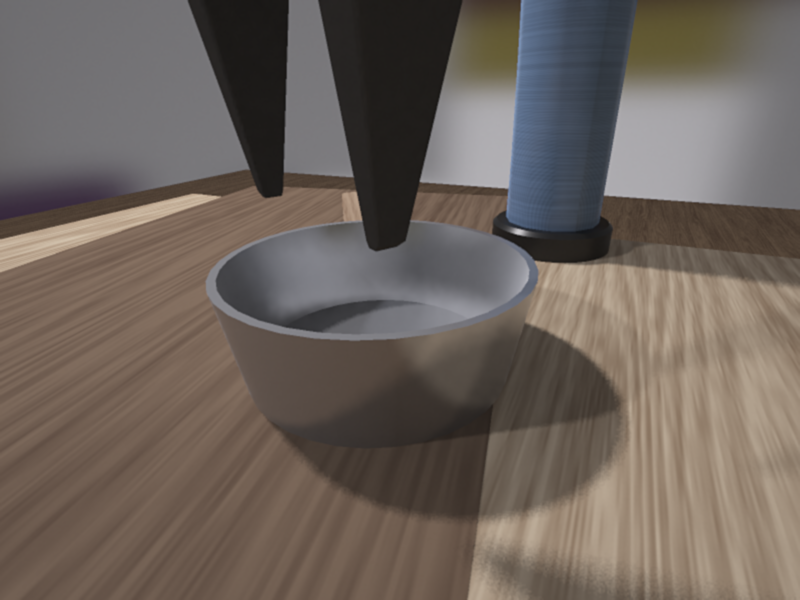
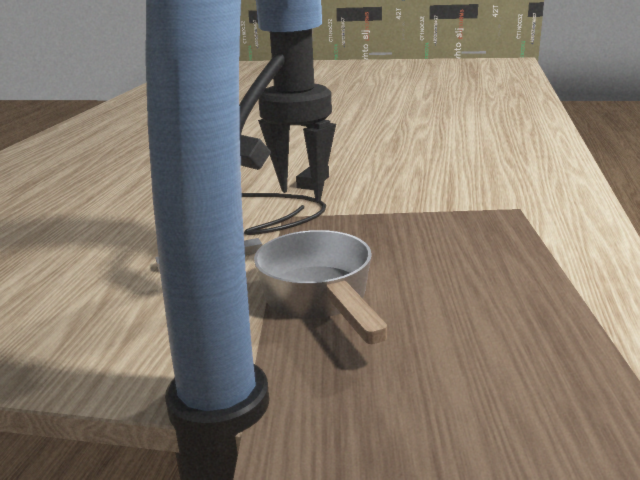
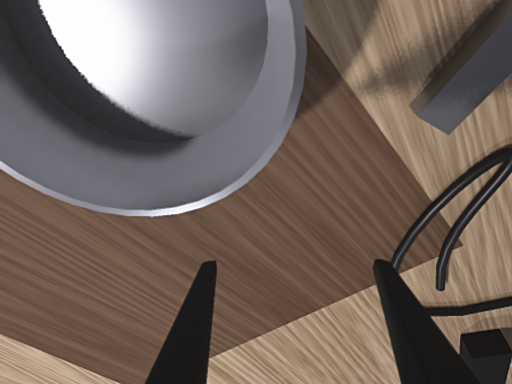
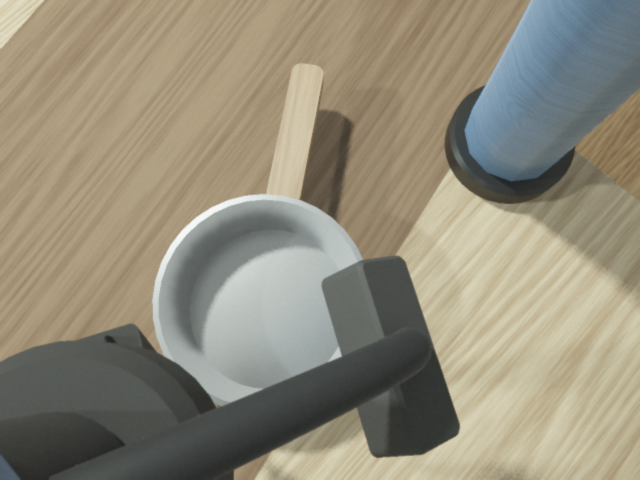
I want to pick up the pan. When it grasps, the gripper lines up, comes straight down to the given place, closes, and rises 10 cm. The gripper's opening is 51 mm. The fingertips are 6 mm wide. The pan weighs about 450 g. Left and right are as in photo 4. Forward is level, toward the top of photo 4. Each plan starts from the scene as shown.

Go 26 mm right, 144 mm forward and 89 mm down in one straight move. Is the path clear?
No.

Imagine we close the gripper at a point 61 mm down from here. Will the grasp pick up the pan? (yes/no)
no

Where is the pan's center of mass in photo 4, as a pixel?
(269, 293)

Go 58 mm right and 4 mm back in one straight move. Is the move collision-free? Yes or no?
Yes

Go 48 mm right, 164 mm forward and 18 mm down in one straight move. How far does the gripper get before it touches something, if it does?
All the way
